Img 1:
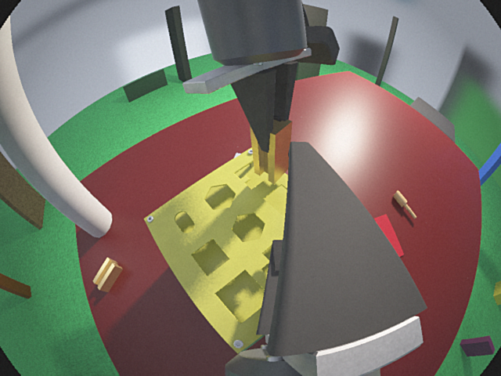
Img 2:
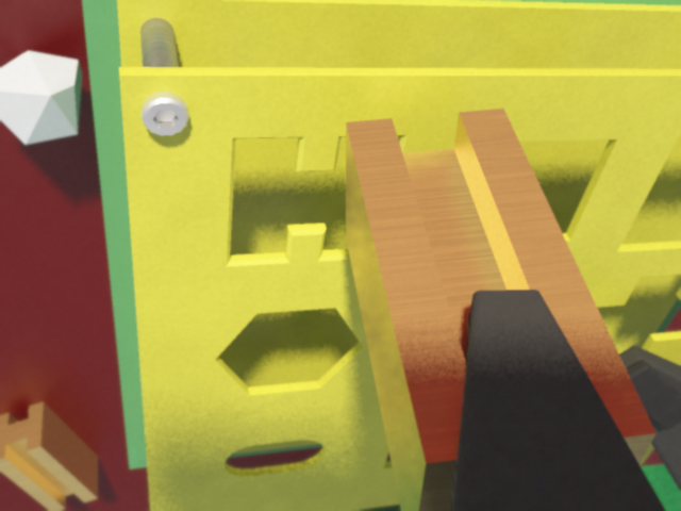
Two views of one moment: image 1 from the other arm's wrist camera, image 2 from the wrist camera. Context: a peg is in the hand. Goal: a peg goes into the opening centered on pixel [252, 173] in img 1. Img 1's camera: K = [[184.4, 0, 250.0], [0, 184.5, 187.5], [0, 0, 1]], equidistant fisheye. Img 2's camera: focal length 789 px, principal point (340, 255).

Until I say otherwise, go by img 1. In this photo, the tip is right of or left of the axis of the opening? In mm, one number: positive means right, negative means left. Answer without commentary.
17

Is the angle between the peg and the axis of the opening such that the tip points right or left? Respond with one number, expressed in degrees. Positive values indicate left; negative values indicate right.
-4

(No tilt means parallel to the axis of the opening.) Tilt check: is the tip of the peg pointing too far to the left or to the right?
right

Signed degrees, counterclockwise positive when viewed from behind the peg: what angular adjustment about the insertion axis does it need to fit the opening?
-8

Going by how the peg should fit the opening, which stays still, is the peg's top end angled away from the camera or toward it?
The top end is angled 2 degrees away from the camera.

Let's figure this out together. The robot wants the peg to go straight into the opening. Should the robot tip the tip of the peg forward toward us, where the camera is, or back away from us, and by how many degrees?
Back away from us, 2 degrees.

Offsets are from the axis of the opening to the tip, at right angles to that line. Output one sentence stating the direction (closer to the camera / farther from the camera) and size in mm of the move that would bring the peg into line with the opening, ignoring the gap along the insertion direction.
Move it 2 mm farther from the camera.
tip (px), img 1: (271, 171)
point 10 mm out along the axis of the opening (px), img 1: (252, 166)
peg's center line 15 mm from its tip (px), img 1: (271, 158)
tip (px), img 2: (419, 176)
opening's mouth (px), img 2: (312, 203)
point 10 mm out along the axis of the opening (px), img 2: (324, 248)
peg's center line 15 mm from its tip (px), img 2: (443, 251)
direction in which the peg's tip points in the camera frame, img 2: [-0.14, -0.72, 0.68]
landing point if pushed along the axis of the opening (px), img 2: (407, 146)
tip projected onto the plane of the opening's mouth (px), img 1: (270, 175)

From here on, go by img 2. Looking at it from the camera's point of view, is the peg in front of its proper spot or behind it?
front

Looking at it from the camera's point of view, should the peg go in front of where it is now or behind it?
behind
